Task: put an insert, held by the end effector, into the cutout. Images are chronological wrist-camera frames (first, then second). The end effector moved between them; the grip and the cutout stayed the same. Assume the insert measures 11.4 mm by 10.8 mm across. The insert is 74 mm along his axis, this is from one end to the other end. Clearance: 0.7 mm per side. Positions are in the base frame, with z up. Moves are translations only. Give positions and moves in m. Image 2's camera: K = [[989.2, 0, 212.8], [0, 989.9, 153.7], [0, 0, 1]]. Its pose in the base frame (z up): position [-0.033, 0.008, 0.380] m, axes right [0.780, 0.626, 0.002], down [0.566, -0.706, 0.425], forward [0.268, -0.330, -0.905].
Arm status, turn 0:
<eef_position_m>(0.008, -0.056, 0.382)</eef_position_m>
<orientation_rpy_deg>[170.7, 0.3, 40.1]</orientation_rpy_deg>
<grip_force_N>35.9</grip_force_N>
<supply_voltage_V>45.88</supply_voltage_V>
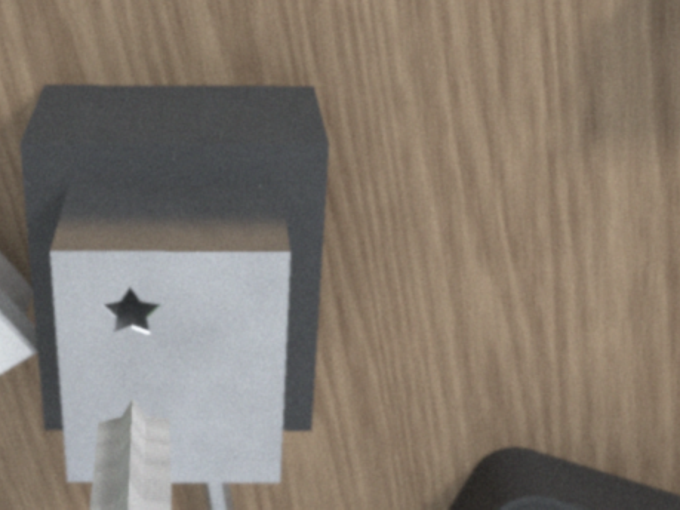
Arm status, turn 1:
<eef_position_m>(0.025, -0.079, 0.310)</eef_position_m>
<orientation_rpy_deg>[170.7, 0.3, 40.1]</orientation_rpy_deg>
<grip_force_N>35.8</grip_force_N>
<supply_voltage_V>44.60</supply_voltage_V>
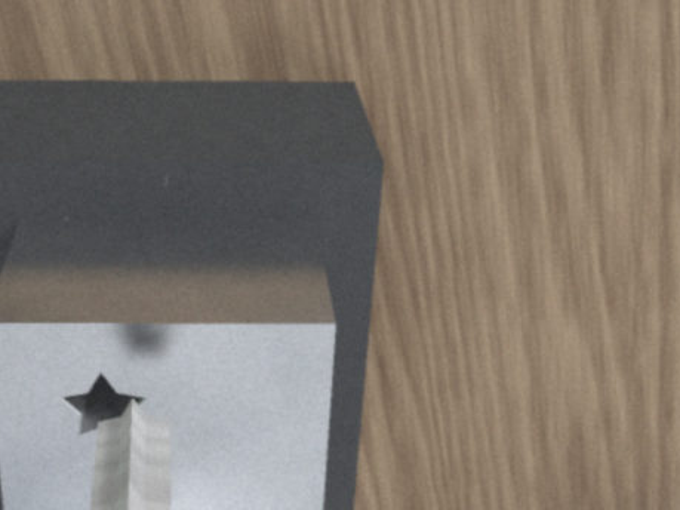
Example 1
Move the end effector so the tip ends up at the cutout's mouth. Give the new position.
(0.024, -0.088, 0.298)

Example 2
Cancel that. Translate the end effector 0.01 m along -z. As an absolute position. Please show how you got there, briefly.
Now at (0.025, -0.079, 0.310)
Move by (0.000, 0.000, -0.010)
x: 0.025 + 0.000 = 0.025
y: -0.079 + 0.000 = -0.079
z: 0.310 - 0.010 = 0.300
=> (0.025, -0.079, 0.300)

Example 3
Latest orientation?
[170.7, 0.3, 40.1]

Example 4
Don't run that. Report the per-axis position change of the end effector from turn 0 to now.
(0.017, -0.023, -0.072)
